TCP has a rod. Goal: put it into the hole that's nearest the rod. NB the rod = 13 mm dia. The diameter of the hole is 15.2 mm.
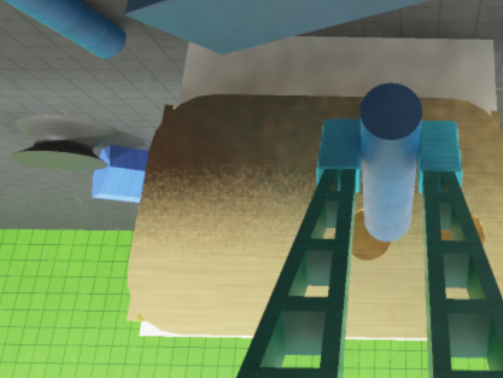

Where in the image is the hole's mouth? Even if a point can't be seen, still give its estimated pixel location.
(367, 233)

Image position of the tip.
(387, 217)

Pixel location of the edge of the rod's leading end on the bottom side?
(387, 241)

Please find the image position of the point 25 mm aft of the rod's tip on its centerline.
(388, 182)

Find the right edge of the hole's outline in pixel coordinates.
(392, 233)

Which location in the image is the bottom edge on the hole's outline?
(367, 260)

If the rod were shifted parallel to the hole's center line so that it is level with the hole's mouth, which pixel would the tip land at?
(387, 230)

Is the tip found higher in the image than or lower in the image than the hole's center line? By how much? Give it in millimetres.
1 mm higher

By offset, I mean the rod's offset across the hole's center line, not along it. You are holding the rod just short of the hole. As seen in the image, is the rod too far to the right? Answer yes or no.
Yes

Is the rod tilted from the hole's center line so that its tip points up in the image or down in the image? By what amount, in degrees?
11 degrees down

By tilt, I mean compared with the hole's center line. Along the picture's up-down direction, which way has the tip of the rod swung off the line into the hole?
Downward
